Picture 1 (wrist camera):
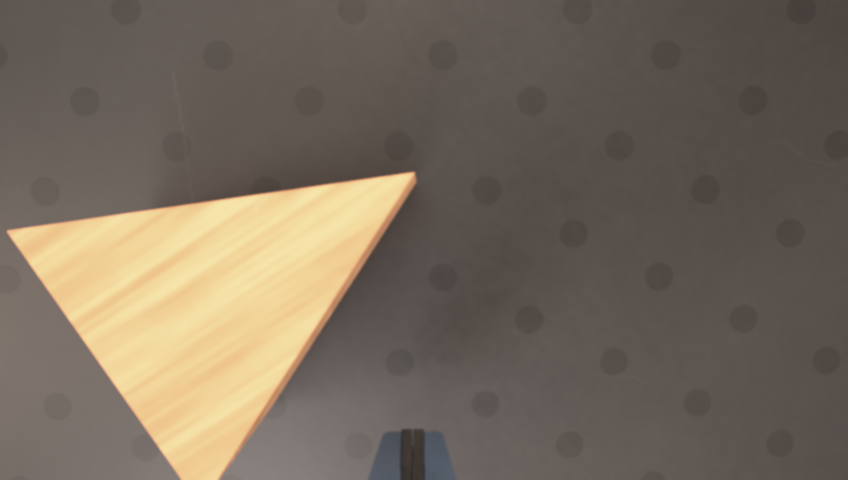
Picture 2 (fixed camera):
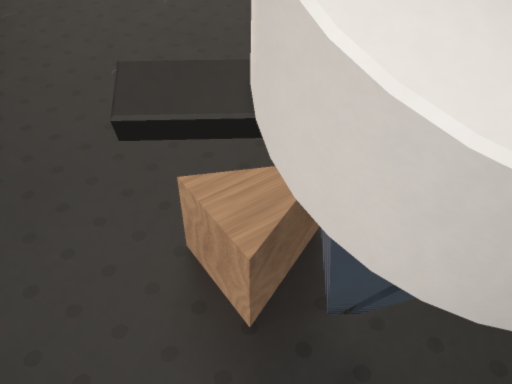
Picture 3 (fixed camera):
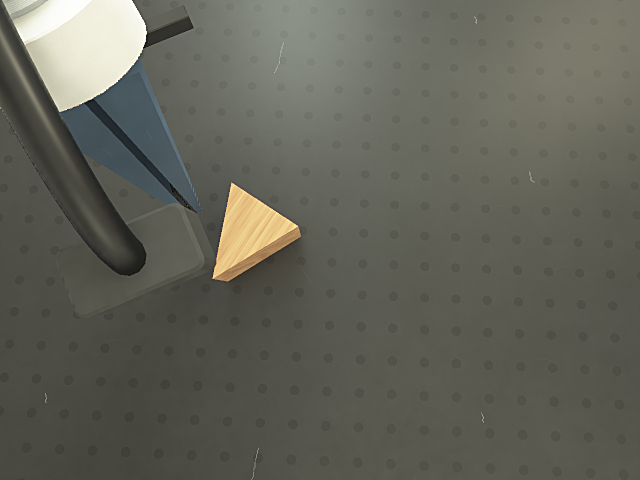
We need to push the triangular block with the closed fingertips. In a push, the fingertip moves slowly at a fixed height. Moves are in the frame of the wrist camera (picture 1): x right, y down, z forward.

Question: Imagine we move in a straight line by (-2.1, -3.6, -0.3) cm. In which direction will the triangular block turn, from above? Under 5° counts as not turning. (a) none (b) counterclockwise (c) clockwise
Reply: b

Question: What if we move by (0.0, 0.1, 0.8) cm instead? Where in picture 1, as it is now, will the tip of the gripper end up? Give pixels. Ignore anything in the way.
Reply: (413, 437)

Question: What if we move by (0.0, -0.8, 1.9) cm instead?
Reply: (414, 382)

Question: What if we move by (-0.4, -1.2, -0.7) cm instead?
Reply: (393, 398)

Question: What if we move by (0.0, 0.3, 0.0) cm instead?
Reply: (413, 462)
